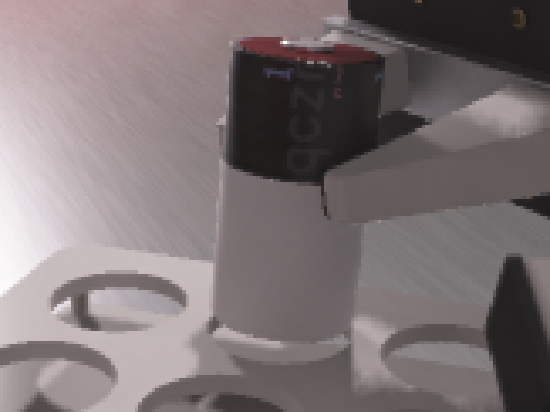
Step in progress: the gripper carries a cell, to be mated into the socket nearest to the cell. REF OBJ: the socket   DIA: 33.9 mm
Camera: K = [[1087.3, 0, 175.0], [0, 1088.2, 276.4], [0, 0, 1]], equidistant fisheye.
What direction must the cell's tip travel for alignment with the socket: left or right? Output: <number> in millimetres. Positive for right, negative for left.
0
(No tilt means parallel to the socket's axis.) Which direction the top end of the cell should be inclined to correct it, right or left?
It should be inclined to the left.
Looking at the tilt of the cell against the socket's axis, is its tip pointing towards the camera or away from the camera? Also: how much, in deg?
towards, 3 degrees
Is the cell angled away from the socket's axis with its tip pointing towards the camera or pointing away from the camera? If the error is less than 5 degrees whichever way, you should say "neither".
neither
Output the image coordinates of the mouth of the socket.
(280, 328)
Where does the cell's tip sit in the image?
(281, 313)
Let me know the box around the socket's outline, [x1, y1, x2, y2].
[206, 296, 352, 363]
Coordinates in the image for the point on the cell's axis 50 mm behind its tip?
(303, 99)
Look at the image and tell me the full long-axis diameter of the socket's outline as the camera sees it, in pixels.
146 px
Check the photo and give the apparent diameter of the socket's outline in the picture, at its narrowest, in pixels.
66 px
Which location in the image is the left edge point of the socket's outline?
(207, 325)
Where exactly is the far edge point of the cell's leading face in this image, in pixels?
(282, 287)
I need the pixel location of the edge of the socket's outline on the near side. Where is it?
(278, 363)
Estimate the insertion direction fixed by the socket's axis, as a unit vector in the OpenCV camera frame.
[0.00, 0.91, 0.41]
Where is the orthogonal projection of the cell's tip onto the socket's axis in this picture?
(280, 313)
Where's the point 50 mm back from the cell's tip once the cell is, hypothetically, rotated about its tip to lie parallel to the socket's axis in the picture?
(289, 101)
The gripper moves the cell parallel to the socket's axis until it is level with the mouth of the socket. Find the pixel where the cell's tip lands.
(280, 328)
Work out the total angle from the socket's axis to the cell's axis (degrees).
5 degrees
